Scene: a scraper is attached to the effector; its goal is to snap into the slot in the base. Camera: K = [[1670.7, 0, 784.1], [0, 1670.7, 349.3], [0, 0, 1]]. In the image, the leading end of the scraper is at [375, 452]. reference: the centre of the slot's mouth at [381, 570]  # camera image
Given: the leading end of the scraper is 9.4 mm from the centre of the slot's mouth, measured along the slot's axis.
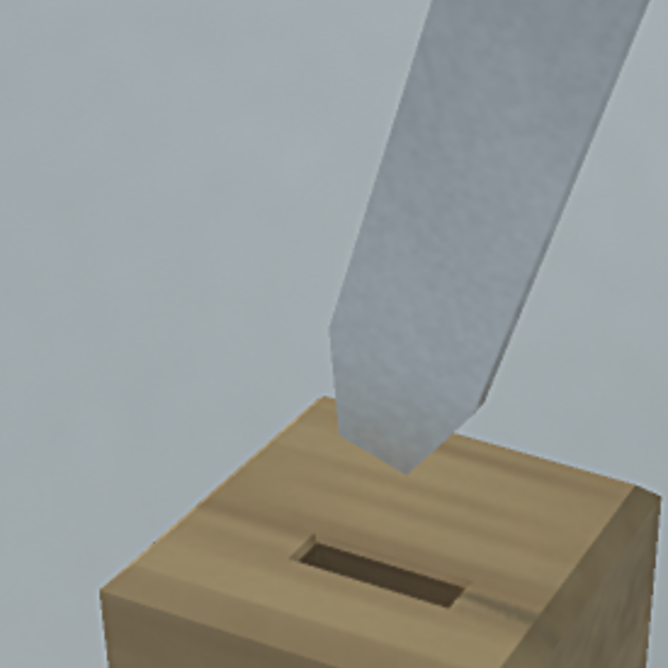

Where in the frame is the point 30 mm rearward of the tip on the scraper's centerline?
[511, 75]

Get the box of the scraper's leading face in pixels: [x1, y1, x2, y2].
[339, 429, 412, 475]

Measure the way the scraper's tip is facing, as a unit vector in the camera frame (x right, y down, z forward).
[-0.39, 0.69, 0.62]

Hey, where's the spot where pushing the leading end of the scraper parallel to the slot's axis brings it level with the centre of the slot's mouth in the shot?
[377, 570]

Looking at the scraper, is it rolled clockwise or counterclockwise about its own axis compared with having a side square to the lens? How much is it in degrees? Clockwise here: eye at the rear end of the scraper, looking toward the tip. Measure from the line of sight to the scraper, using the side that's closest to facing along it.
clockwise, 17 degrees

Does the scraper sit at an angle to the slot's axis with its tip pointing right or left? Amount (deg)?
left, 14 degrees

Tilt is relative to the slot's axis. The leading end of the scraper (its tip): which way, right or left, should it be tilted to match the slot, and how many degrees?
Right, 14°

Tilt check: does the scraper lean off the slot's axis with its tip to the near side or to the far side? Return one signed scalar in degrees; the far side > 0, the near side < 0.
+14

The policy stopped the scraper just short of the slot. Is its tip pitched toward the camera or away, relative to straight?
Its tip is pitched away from the camera.

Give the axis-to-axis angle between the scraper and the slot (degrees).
20 degrees
